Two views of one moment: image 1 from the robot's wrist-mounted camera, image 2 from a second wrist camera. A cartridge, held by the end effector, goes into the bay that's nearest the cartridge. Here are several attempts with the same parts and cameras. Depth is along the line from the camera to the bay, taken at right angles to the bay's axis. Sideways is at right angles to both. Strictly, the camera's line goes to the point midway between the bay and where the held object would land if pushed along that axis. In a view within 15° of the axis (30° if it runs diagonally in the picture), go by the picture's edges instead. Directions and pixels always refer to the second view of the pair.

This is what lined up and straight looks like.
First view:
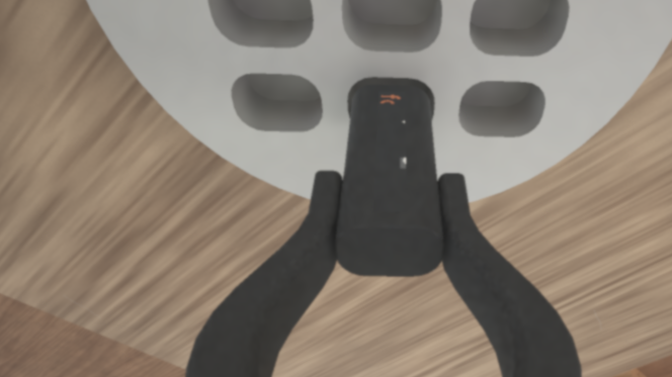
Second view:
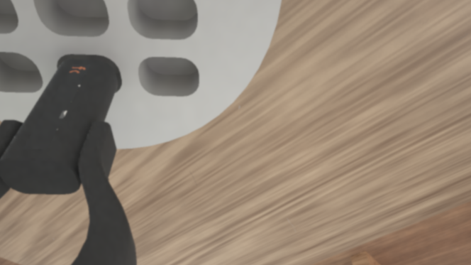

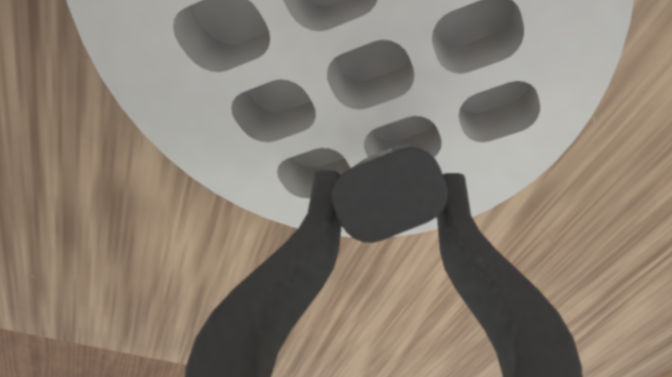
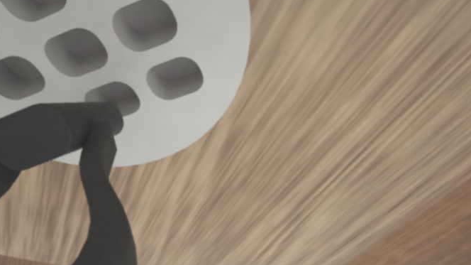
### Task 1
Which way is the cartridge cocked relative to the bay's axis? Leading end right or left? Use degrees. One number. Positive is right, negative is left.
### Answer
15

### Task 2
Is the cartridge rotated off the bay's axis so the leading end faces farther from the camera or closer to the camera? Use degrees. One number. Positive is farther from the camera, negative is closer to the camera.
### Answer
31

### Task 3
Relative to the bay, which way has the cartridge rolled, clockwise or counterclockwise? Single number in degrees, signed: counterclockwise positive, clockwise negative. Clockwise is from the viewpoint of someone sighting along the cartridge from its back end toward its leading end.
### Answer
0
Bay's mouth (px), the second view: (112, 102)

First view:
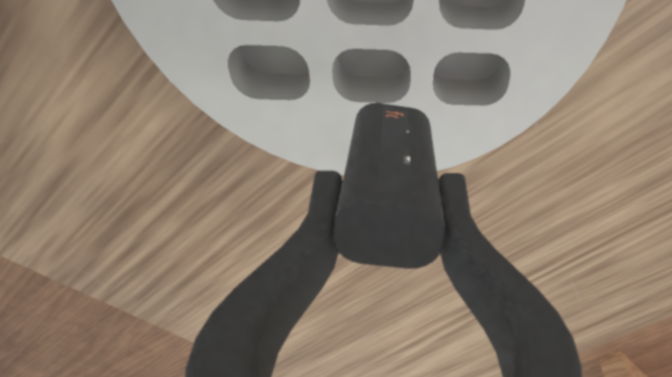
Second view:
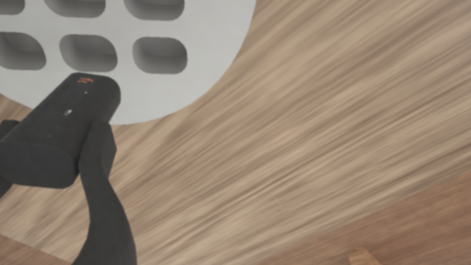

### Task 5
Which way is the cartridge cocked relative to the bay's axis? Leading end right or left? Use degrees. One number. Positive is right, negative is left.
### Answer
7

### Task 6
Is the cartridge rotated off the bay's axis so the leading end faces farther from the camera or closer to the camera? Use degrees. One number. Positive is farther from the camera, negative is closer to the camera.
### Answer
9

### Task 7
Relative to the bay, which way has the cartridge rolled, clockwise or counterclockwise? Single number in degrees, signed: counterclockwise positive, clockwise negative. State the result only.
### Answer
-6
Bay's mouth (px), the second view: (88, 54)

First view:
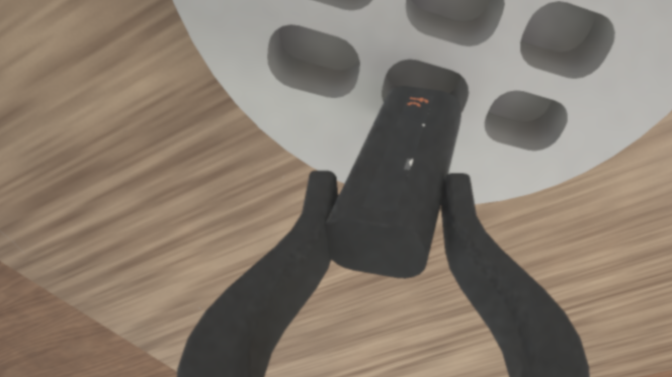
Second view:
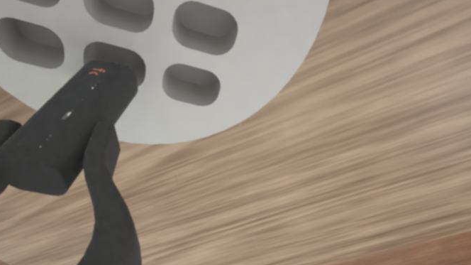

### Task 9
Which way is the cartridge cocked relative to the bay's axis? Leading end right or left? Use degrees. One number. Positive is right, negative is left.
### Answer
9

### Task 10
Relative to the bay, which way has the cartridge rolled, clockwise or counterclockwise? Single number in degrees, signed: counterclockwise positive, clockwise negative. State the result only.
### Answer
14
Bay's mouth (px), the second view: (114, 66)

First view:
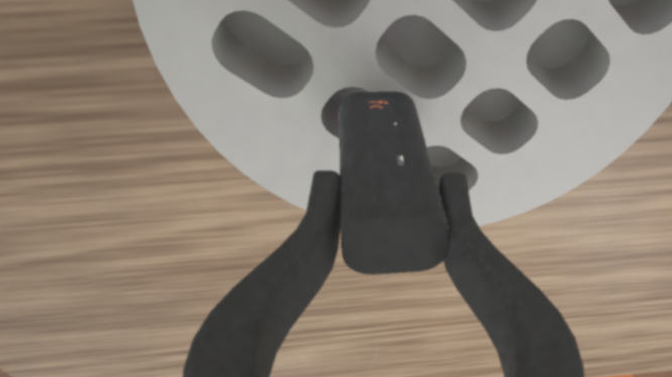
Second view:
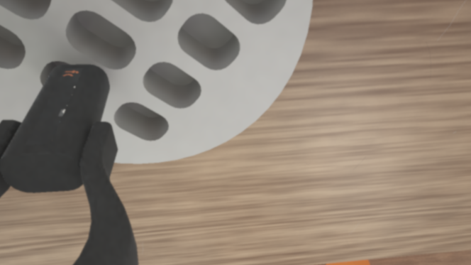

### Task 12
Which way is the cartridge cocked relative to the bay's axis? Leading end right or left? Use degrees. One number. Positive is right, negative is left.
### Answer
2

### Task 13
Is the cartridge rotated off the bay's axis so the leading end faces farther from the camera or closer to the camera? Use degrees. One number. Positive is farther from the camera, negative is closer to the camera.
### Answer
6

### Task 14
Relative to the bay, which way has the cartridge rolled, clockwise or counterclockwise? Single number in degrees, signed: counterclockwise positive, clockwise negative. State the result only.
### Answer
39
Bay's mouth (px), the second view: (73, 86)

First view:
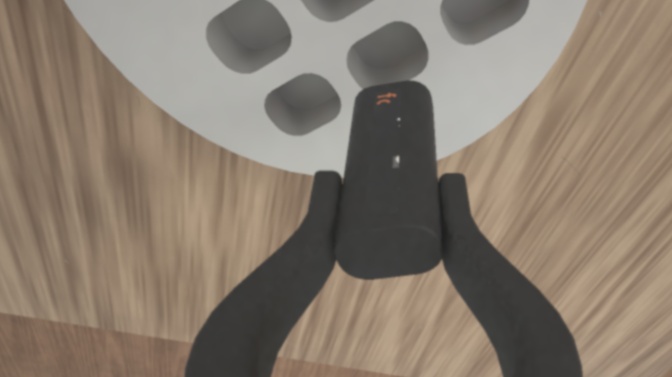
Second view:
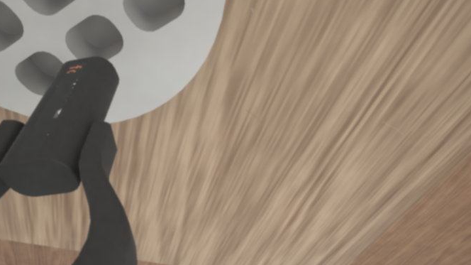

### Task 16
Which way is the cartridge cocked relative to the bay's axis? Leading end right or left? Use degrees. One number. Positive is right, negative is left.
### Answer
-1

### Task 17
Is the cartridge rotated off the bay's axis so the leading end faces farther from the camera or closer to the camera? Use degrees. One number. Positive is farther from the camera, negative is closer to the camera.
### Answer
-2

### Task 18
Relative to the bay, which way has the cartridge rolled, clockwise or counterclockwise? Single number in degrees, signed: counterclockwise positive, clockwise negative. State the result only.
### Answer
-19
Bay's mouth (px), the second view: (94, 41)
